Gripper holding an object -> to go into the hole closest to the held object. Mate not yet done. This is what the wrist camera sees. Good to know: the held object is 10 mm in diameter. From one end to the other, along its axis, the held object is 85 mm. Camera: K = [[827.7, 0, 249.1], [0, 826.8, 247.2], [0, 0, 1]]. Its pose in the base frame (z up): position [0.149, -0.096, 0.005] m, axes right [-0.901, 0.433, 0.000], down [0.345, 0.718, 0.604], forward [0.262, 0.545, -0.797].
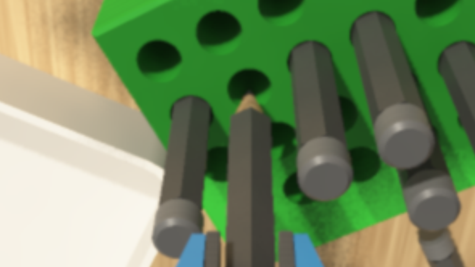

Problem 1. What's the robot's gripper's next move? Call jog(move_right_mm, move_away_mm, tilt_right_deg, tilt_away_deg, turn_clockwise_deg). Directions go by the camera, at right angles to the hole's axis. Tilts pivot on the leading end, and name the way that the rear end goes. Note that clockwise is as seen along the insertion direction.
jog(0.0, 0.0, 0, 0, 0)
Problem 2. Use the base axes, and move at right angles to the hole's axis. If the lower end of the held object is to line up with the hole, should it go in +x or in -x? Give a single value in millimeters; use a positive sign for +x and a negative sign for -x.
0.0
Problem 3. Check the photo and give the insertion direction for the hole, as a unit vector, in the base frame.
[0.00, 0.00, -1.00]
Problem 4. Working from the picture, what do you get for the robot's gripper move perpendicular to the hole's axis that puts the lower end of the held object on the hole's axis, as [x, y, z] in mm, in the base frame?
[0.0, 0.0, 0.0]
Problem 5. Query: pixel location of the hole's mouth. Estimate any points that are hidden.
(249, 88)
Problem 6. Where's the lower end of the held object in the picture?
(249, 93)
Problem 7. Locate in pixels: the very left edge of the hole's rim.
(227, 88)
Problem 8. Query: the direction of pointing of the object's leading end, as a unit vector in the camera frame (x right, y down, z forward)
[0.00, -0.60, 0.80]
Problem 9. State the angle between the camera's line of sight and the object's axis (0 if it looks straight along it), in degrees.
27°
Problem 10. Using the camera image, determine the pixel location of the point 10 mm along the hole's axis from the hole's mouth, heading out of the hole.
(249, 108)
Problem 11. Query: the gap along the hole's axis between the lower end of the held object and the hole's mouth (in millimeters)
2.2 mm
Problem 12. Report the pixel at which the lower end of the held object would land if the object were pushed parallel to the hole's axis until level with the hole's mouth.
(249, 88)
